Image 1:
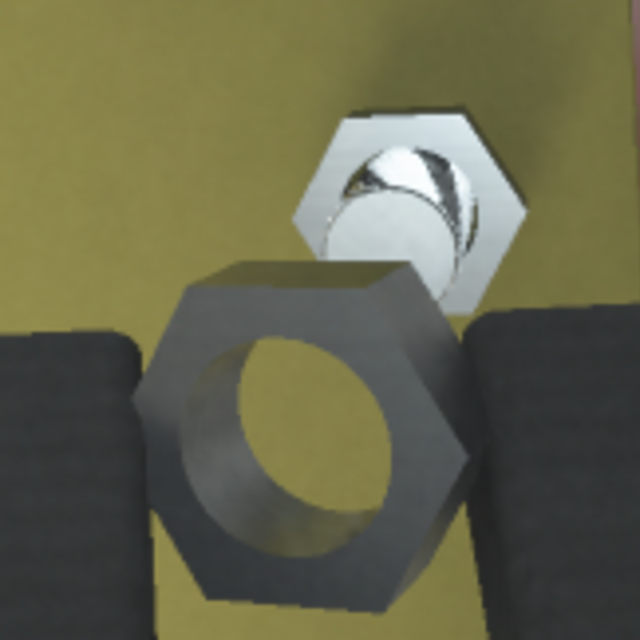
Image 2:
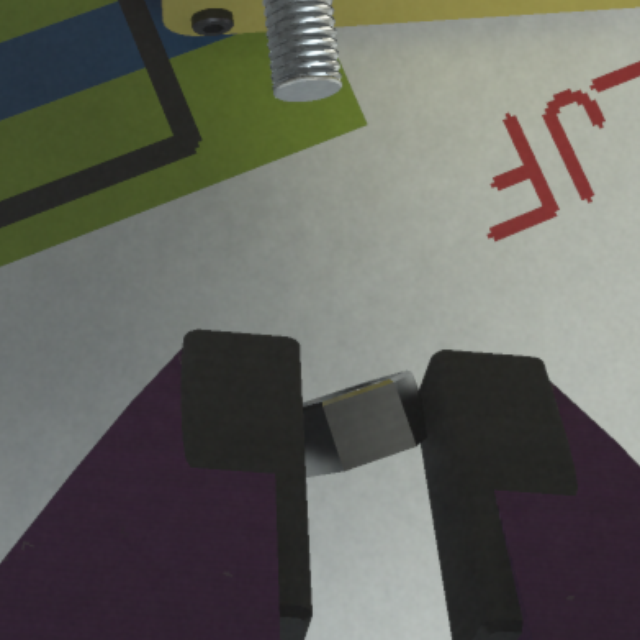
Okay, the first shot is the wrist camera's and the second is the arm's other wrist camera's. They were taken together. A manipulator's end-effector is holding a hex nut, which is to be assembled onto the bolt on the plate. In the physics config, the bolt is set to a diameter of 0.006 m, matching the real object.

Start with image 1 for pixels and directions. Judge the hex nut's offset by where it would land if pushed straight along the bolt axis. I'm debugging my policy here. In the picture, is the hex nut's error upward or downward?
Downward
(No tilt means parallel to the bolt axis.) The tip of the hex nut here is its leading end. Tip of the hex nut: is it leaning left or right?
Right.
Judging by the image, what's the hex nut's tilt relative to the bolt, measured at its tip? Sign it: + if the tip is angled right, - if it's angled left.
13°
